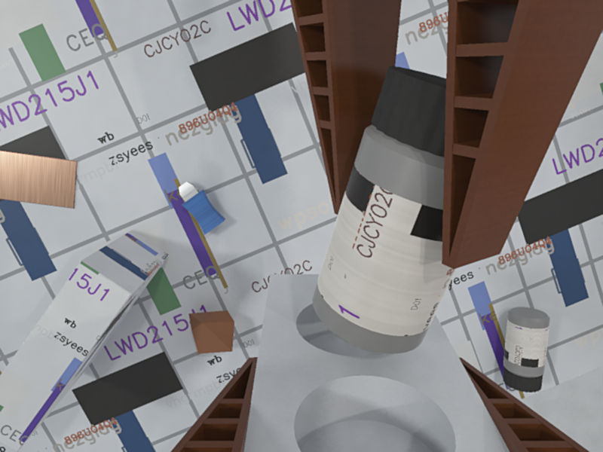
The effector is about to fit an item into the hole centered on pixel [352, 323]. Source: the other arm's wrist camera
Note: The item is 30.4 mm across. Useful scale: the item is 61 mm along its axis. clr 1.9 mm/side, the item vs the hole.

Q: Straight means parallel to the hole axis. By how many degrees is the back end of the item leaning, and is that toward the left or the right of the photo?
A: 14.9°, toward the right.
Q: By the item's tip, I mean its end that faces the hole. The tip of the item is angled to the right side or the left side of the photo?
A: It is angled to the left side.
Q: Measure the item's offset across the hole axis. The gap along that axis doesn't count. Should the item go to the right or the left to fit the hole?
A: It should go to the left.
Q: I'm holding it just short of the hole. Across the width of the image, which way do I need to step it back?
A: To the left.
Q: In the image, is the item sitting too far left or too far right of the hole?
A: Right
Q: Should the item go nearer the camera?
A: No
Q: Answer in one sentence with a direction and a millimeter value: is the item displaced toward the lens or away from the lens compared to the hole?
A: It is displaced 15 mm toward the lens.
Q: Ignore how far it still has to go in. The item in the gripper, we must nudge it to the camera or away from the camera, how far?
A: Away from the camera, 15 mm.
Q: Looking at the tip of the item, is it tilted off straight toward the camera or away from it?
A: Away
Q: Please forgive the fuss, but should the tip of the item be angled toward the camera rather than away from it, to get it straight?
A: Yes
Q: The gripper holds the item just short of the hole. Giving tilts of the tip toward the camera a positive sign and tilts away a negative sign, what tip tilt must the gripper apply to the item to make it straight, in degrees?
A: +4.5°
